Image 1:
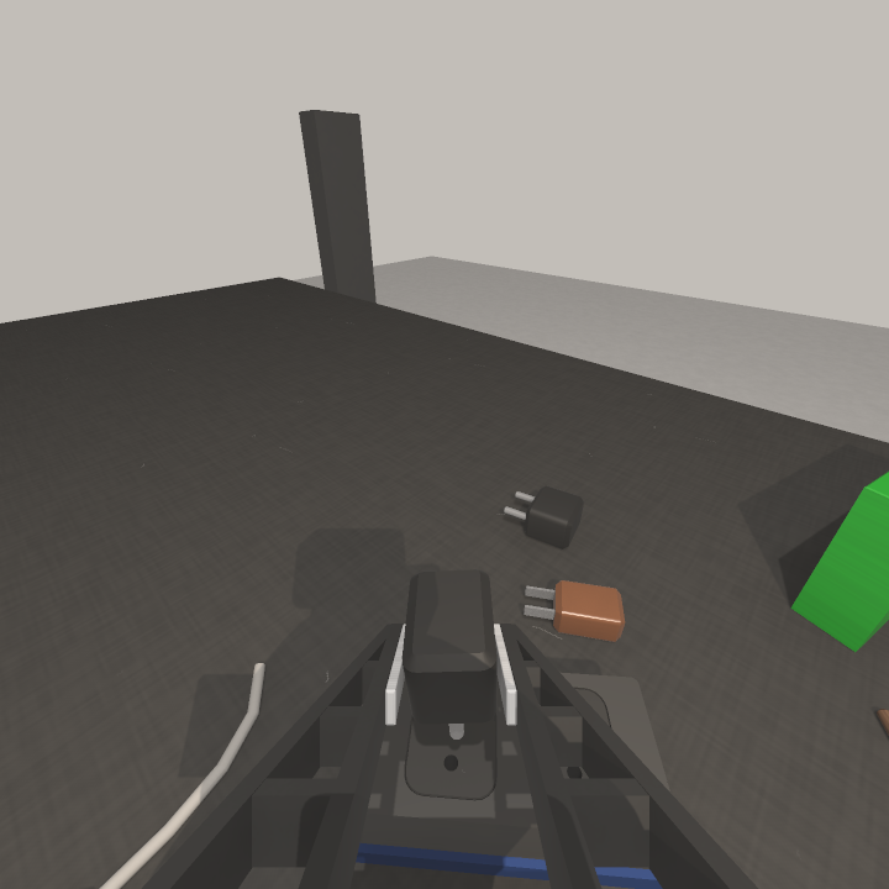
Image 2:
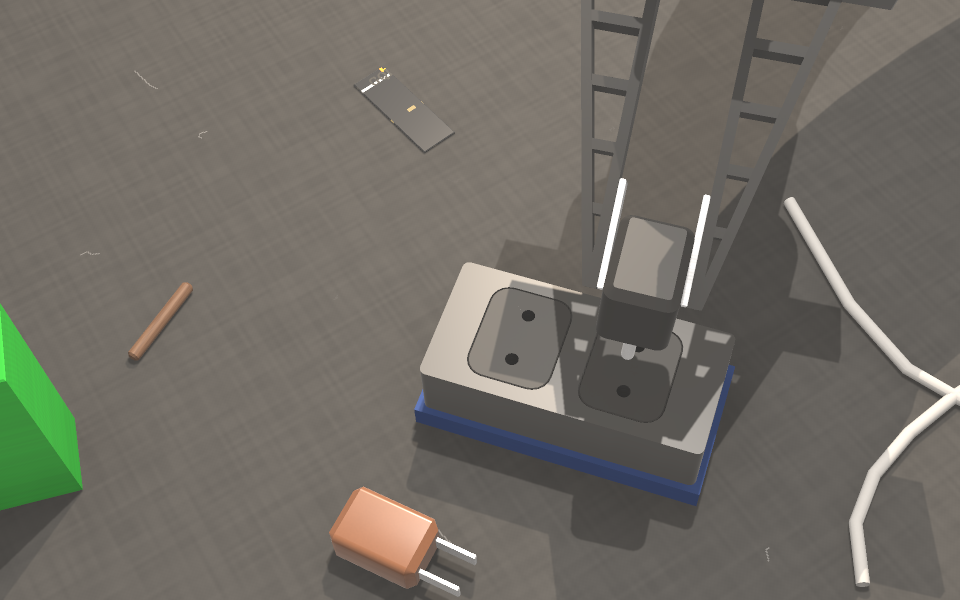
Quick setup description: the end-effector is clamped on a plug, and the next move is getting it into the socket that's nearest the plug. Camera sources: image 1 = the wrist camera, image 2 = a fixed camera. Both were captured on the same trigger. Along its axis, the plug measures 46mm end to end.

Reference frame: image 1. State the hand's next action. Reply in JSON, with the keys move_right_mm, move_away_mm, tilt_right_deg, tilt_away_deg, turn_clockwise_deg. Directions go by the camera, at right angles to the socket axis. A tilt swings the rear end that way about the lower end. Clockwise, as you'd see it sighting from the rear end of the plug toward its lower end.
{"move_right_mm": -1.2, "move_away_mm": 1.5, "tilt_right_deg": 3, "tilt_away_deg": -1, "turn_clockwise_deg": 4}

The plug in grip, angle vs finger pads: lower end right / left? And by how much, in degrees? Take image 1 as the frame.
Right, 3°
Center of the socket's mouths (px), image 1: (453, 732)
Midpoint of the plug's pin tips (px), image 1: (456, 701)
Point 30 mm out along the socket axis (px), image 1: (453, 684)
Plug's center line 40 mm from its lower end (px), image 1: (450, 622)
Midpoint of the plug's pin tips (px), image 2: (633, 330)
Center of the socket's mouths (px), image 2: (630, 368)
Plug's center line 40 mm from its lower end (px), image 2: (648, 267)
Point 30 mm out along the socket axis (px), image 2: (637, 324)
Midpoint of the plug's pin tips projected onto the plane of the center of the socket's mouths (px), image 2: (628, 364)
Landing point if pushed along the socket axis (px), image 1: (456, 737)
